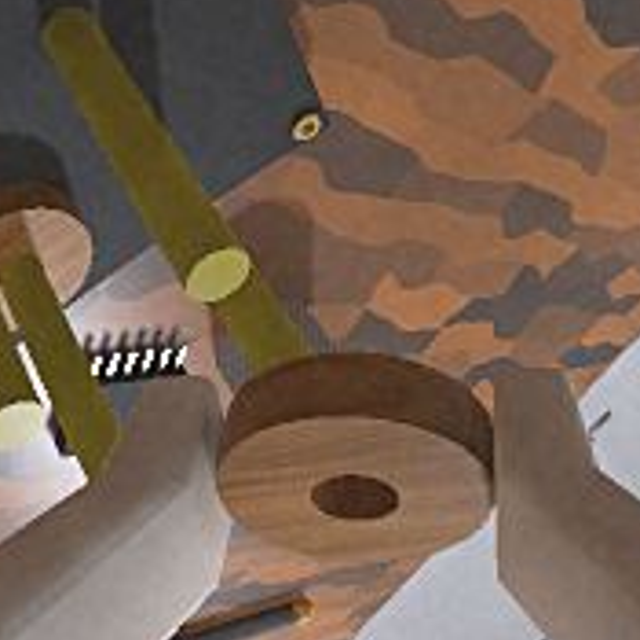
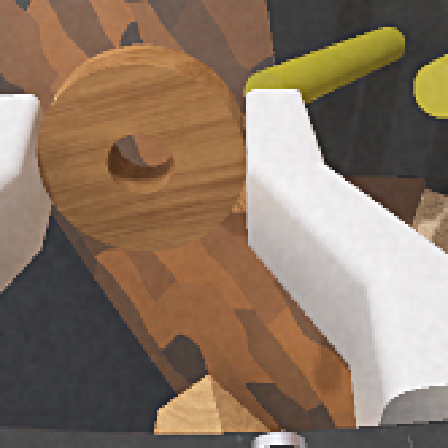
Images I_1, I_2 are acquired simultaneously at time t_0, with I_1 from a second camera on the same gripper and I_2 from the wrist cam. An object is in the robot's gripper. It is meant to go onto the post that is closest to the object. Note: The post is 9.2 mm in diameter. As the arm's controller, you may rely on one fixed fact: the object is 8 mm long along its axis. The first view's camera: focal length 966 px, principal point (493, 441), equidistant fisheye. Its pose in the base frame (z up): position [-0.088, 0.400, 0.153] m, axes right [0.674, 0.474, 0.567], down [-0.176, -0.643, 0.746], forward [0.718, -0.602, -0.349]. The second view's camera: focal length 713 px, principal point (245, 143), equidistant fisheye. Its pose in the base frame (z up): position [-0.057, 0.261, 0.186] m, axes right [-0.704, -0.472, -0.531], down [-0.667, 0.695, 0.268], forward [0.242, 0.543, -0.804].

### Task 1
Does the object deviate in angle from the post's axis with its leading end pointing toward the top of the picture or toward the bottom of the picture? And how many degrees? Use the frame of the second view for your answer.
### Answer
up, 22 degrees
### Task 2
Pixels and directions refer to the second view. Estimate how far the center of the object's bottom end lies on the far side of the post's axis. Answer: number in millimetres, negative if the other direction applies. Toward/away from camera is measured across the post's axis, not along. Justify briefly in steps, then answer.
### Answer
The second view: leading end at (146, 138), post at (265, 95)
The first view: leading end at (359, 435), post at (218, 276)
Let g be the gap along the axis, d the offset away from the second view's camera, and s the offset downward in the second view
s ≈ -1.1 mm
In the second view it looks 19.5 mm out along the axis: 0.55 g + 0.83 d + 0.01 s = 19.5
In the first view it looks 23.8 mm out along the axis: 0.79 g - 0.21 d - 0.58 s = 23.8
Solving: g = 30.2 mm, d = 3.5 mm
Final answer: 3.5
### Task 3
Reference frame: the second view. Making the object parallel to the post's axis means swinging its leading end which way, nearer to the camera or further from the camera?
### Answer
nearer
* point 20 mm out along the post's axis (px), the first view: (290, 388)
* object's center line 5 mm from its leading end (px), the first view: (356, 473)
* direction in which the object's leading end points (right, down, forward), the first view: [-0.02, -0.83, 0.56]
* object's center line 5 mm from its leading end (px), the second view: (142, 153)
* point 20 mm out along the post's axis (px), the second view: (202, 122)
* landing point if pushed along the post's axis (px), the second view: (249, 96)
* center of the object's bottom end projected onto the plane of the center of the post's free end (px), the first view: (241, 260)
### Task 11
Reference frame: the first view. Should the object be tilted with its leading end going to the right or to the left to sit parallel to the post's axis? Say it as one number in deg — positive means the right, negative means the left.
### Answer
-31
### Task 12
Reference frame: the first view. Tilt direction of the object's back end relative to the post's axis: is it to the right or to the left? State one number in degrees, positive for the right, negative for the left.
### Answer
-31
